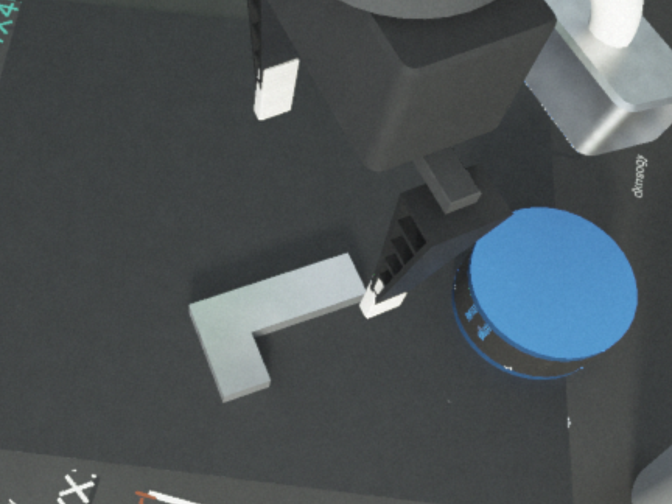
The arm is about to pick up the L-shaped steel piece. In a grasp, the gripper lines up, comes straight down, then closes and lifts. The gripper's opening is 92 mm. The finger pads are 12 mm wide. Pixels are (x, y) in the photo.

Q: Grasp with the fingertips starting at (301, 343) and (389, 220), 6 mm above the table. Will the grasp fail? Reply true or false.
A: true
